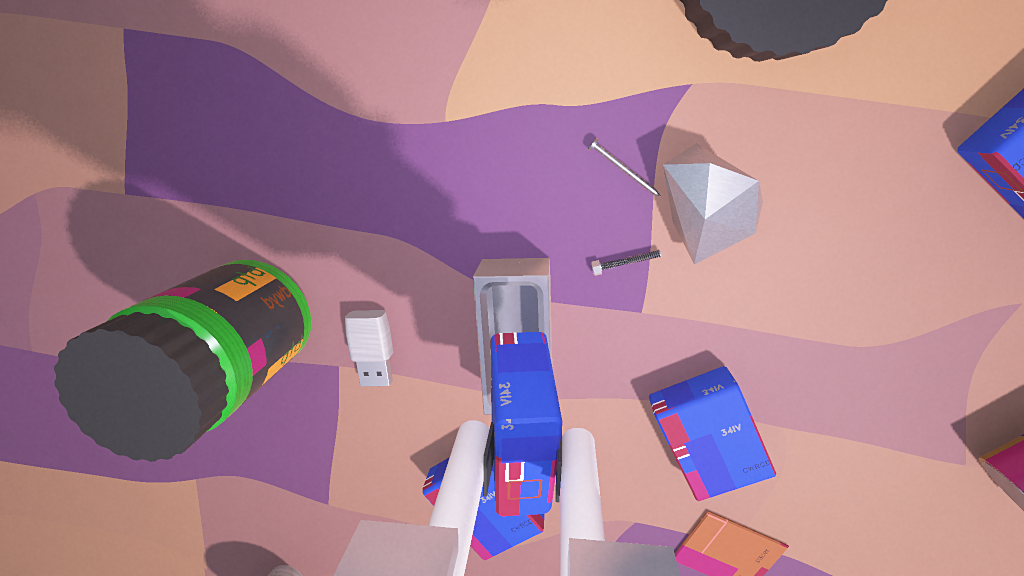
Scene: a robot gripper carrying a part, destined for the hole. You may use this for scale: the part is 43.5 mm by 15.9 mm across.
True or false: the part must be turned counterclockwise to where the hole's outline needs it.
True
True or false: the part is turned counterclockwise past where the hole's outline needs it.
False
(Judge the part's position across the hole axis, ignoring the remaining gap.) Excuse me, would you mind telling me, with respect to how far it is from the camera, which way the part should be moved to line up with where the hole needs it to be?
Nearer the camera
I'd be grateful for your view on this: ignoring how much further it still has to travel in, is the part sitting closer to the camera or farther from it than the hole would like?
farther
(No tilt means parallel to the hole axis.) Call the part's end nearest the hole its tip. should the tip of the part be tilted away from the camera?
yes
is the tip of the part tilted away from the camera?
no
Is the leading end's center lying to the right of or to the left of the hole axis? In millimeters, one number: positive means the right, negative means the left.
+2.7
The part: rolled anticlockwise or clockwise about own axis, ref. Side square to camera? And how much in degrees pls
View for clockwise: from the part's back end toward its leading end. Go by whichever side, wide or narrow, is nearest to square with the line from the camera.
5.6° clockwise
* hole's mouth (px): (514, 349)
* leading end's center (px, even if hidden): (516, 382)
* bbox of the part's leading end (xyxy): [493, 331, 543, 426]
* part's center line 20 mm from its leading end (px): (522, 437)
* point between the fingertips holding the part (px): (525, 442)
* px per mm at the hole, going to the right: 2.9
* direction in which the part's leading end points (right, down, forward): [-0.08, -0.61, 0.79]
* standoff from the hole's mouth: 17.8 mm
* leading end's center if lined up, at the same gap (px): (509, 375)
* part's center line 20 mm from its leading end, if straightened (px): (510, 420)
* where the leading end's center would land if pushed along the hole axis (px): (521, 356)
